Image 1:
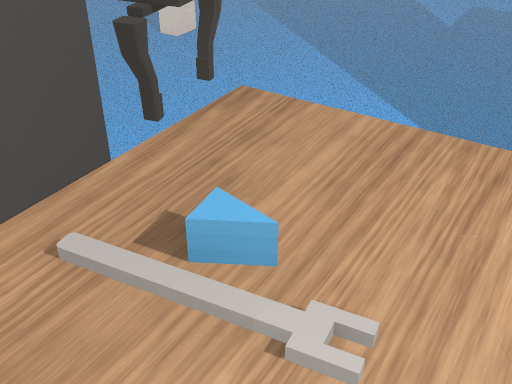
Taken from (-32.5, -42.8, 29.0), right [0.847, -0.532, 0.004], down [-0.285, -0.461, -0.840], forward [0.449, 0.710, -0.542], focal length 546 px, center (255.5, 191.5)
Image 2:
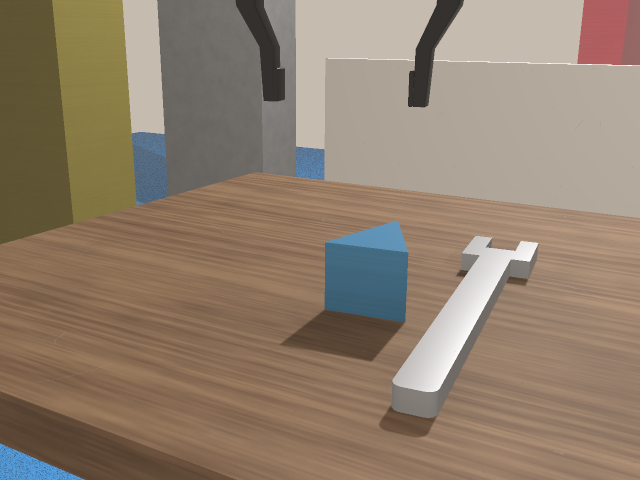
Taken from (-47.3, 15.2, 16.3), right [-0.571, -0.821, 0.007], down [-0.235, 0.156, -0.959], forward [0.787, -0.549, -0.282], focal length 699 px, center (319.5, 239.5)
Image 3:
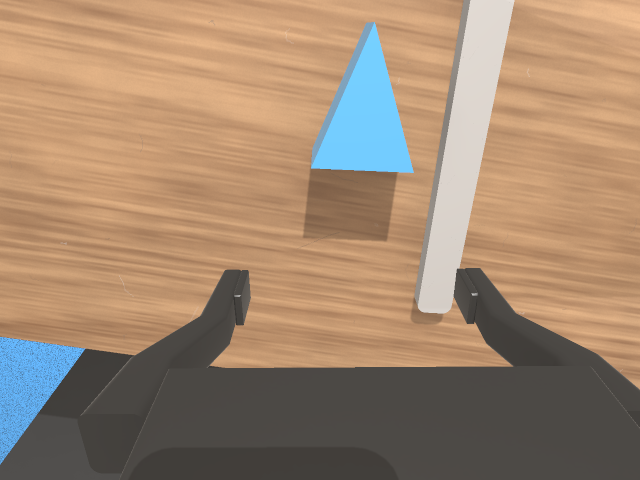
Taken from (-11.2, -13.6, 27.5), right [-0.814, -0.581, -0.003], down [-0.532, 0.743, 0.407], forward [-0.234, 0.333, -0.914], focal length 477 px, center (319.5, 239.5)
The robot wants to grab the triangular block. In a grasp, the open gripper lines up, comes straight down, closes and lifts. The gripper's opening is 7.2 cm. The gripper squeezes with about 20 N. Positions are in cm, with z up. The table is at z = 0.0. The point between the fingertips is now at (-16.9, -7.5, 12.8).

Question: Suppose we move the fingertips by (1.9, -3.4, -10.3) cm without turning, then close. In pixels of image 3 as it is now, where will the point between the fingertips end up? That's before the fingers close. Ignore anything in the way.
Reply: (350, 120)

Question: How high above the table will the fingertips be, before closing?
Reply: 2.5 cm

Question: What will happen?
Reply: It's held firmly, and lifts cleanly.
